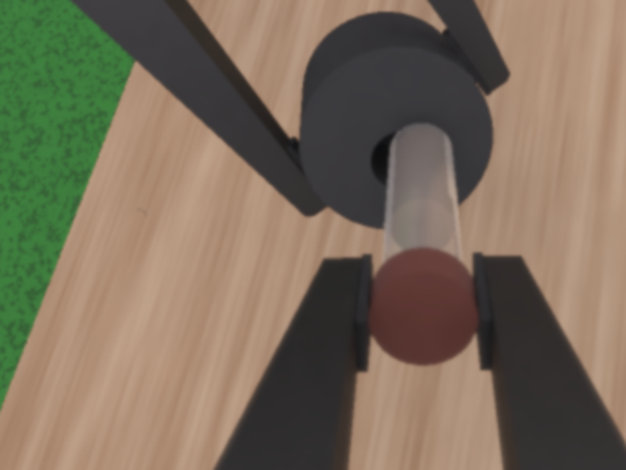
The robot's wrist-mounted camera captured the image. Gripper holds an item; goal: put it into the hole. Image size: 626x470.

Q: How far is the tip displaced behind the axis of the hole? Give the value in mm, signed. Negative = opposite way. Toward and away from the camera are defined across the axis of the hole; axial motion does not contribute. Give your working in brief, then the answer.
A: Tip at x=421, y=150, hole at x=401, y=160
Gap along the axis ≈ 2.8 mm
Pushed straight in, it lands at x=419, y=146
Its miss has a component of 8.9 px toward the viewer
Scale that way ≈ 3.42 px/mm
Offset = 8.9 / 3.42 = 2.6 mm
=> -2.6

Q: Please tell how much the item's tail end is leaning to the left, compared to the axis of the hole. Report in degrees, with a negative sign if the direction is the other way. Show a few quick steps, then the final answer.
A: Tip at x=421, y=150
50 mm back along its center line: x=422, y=251
If it were straight, that would be at x=451, y=243
The difference has a component of 29.9 px to the left
At about 4.87 px/mm, that's 29.9 / 4.87 = 6.1 mm
Its tail end leans asin(6.1 / 50) = 7° that way, so its tip points to the right
=> 7

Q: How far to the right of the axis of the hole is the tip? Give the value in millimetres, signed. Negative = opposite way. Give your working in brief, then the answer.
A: Tip at x=421, y=150, hole at x=401, y=160
Gap along the axis ≈ 2.8 mm
Pushed straight in, it lands at x=419, y=146
Its miss has a component of 21.2 px to the right
Scale that way ≈ 3.71 px/mm
Offset = 21.2 / 3.71 = 5.7 mm
=> 5.7

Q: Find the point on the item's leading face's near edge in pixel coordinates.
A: x=414, y=125

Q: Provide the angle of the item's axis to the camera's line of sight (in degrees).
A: 24

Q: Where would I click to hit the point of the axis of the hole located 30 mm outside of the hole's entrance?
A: x=414, y=211
